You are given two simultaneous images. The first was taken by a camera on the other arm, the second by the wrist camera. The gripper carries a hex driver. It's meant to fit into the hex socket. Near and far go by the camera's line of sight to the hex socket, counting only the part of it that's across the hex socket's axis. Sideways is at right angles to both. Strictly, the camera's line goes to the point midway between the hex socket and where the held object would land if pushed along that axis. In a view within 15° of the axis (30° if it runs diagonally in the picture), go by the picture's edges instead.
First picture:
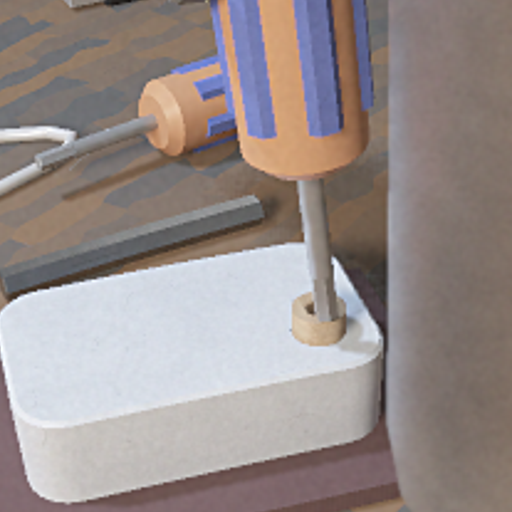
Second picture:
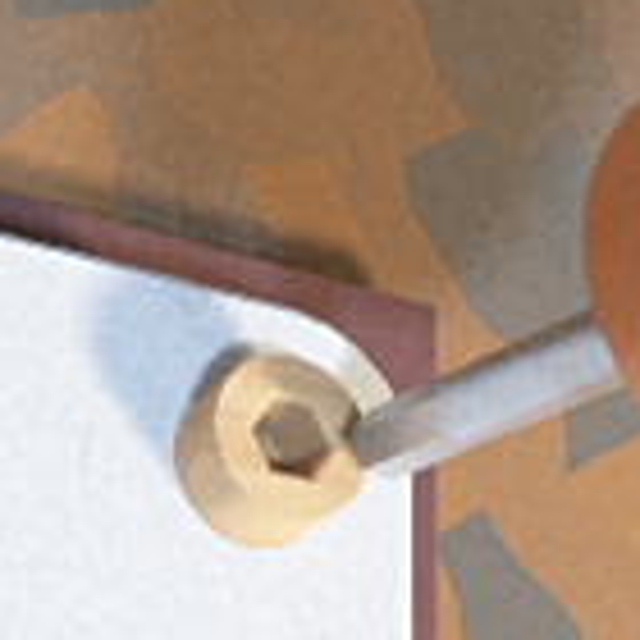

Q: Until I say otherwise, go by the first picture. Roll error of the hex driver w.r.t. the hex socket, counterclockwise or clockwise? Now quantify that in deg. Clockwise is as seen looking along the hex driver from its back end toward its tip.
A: clockwise, 2 degrees
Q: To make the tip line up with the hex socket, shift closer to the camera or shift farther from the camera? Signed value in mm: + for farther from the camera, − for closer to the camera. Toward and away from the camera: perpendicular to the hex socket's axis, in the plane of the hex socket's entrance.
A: 5
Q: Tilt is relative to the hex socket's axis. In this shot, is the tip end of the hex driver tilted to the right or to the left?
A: It's tilted to the right.
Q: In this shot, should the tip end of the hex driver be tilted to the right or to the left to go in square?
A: It should be tilted to the left.
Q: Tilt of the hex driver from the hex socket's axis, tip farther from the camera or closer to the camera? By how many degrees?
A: farther, 2 degrees
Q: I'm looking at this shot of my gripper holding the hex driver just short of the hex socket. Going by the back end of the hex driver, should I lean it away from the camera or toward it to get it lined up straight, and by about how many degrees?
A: Away from the camera, 2°
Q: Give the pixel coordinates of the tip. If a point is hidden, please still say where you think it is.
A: (326, 315)
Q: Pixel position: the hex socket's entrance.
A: (319, 307)
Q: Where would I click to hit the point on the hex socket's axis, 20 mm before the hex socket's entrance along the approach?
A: (320, 215)
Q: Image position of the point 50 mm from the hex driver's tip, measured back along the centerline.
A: (296, 73)
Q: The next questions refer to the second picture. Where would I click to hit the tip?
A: (377, 446)
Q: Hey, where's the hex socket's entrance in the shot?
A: (293, 435)
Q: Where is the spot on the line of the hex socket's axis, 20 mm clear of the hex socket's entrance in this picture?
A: (475, 309)
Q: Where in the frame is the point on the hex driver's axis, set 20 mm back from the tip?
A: (566, 363)
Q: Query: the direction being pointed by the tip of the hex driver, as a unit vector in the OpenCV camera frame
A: [-0.54, 0.33, 0.78]
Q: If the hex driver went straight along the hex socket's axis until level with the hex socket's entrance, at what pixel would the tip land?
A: (365, 454)
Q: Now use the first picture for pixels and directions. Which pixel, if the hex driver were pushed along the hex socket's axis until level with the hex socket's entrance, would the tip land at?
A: (326, 322)
